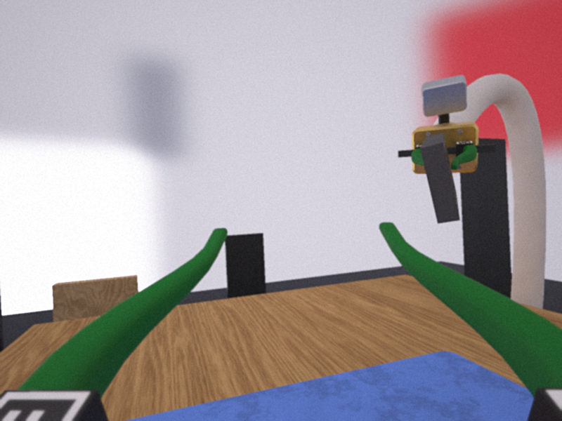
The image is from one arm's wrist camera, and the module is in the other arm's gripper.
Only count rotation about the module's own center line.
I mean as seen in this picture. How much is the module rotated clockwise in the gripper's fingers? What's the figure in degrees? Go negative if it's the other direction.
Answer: -11.4
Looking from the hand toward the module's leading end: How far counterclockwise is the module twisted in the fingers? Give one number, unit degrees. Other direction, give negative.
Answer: -11.4
